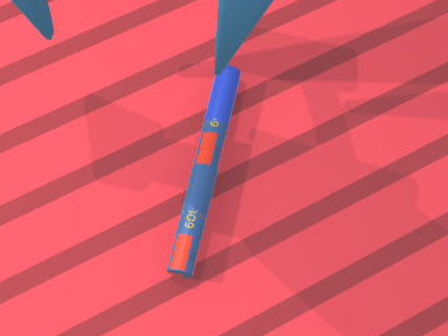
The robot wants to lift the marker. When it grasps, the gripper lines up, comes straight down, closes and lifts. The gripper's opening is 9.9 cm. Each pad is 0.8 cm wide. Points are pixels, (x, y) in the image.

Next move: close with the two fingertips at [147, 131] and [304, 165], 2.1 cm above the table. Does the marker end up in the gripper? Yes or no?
No
